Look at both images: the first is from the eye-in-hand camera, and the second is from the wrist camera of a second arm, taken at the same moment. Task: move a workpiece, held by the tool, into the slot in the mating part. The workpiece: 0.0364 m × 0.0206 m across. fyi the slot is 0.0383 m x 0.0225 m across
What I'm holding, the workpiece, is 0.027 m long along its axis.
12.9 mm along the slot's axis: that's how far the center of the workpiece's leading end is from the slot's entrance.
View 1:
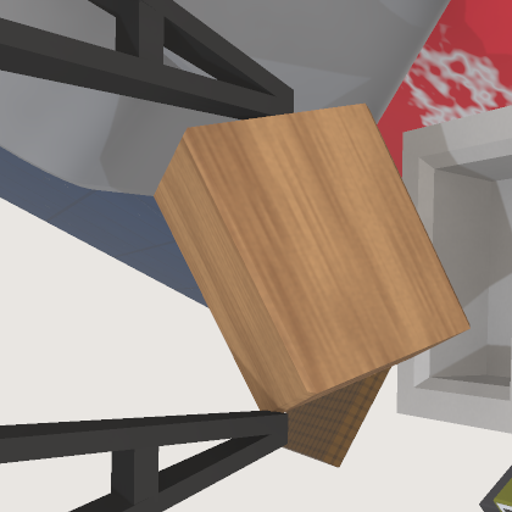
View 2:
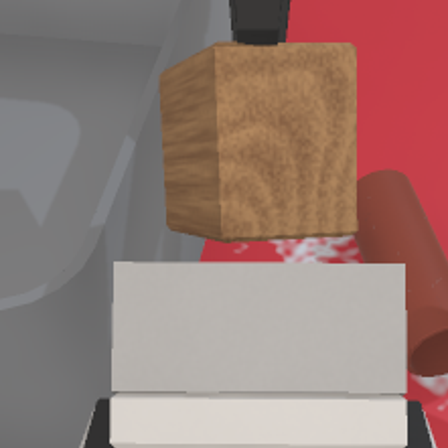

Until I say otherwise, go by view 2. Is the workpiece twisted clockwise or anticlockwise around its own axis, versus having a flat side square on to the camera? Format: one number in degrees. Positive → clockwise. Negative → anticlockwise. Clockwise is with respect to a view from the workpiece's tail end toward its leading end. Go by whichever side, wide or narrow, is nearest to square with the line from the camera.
-17.3

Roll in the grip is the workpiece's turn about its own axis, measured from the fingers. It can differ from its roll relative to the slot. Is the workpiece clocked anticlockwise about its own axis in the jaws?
Yes

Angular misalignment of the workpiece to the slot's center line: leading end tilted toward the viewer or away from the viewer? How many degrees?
Away, 20.2°

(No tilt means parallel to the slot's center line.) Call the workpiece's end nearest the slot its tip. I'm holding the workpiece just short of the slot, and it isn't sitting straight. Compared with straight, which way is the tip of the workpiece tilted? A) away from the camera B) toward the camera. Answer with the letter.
A

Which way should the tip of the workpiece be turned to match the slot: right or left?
Left

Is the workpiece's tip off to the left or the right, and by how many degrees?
The right, 2.1°

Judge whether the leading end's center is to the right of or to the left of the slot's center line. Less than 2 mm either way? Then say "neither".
neither

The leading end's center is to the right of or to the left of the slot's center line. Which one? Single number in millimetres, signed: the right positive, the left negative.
-1.0

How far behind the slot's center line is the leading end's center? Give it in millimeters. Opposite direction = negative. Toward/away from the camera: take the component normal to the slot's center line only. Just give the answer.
4.1

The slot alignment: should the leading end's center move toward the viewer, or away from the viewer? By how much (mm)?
Toward, 4.1 mm

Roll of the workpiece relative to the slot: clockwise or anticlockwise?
Anticlockwise

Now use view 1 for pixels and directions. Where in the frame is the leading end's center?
[393, 239]

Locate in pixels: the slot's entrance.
[461, 271]

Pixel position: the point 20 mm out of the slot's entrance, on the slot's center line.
[355, 261]

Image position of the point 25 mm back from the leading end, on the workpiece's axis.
[237, 284]

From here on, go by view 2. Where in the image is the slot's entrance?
[259, 306]

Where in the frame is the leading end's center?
[253, 233]

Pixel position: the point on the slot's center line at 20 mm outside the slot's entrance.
[260, 182]

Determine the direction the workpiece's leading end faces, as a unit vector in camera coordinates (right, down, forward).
[0.03, 0.97, 0.25]

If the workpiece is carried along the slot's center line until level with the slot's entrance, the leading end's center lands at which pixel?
[252, 311]

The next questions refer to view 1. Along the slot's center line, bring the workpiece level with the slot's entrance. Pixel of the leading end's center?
[458, 247]
